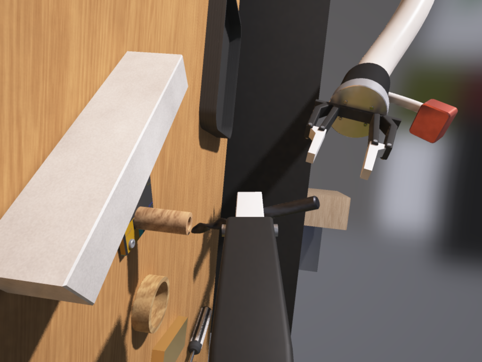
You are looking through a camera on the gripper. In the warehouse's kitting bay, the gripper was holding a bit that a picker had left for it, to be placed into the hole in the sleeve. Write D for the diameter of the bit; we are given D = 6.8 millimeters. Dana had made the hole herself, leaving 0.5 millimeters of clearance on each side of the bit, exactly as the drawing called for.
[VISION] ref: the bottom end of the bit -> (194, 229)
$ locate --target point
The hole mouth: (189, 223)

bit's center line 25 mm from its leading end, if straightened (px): (232, 234)
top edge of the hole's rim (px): (190, 217)
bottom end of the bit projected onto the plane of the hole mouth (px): (188, 228)

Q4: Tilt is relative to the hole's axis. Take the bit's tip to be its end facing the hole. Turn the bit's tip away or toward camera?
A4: toward

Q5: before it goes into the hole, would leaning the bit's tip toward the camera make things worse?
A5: no
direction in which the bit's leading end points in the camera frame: [-0.81, 0.25, 0.54]

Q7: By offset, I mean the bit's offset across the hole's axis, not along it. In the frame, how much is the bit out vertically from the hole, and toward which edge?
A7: 3.3 mm, toward the bottom edge
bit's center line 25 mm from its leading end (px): (223, 222)
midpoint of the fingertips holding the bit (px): (249, 213)
